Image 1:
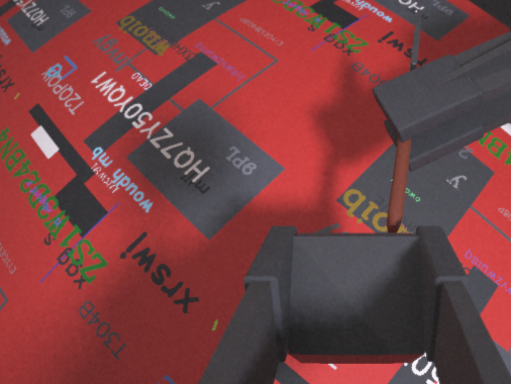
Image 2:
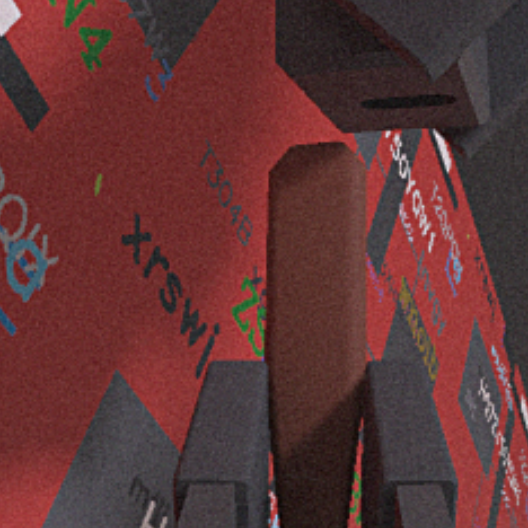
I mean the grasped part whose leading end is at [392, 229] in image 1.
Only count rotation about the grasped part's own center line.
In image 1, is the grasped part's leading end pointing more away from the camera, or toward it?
toward
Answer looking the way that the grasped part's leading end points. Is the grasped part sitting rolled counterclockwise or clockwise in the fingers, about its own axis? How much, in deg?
15 deg counterclockwise
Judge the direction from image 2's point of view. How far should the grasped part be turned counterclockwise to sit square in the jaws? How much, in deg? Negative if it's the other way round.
-15
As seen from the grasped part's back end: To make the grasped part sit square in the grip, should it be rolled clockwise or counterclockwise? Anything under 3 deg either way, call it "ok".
clockwise
